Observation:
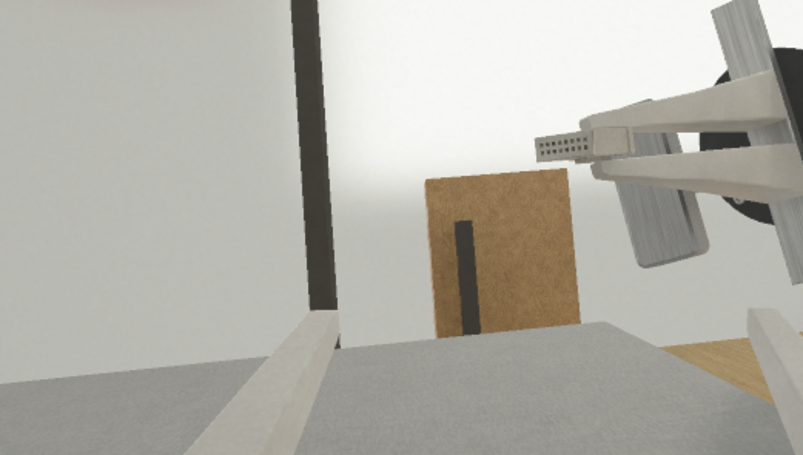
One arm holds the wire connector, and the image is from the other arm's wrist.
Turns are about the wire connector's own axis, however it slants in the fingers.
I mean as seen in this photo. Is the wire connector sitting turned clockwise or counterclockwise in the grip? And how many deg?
11° clockwise

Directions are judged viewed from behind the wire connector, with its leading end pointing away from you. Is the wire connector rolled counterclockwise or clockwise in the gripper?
Counterclockwise
